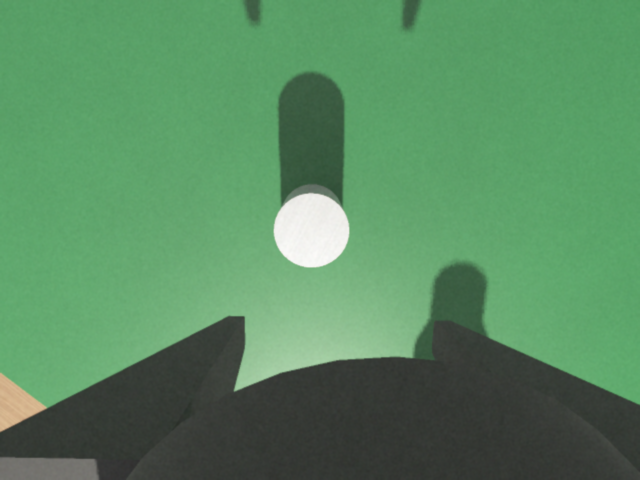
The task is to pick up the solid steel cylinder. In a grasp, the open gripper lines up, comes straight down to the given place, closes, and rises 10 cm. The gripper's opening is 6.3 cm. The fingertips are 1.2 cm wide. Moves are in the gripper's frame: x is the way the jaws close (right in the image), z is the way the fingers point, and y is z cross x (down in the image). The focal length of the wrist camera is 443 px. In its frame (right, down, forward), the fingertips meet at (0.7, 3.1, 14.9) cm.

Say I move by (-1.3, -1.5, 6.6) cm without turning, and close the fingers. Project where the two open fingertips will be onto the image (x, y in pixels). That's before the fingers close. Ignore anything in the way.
(239, 243) and (372, 246)

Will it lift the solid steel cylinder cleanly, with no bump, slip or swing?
Yes.

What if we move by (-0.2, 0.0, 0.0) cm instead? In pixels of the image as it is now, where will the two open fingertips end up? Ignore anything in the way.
(240, 331) and (428, 335)

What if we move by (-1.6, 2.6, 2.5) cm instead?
(214, 366) and (371, 369)

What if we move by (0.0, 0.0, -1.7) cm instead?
(236, 355) and (447, 359)

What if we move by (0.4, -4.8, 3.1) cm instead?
(266, 180) and (431, 185)
